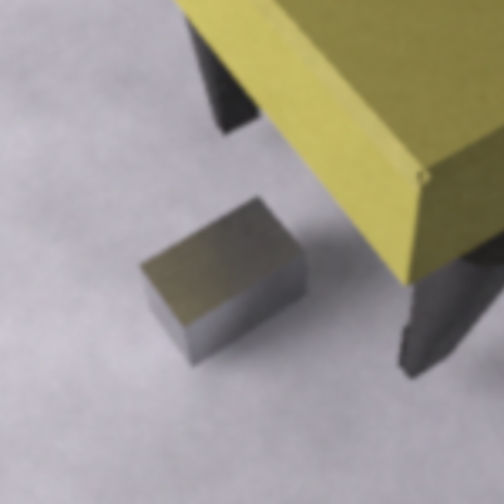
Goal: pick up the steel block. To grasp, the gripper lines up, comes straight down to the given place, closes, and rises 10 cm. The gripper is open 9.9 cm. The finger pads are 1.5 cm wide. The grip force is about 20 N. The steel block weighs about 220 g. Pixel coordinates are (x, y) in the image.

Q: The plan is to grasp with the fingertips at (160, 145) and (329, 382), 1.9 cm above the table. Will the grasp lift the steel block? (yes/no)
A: yes
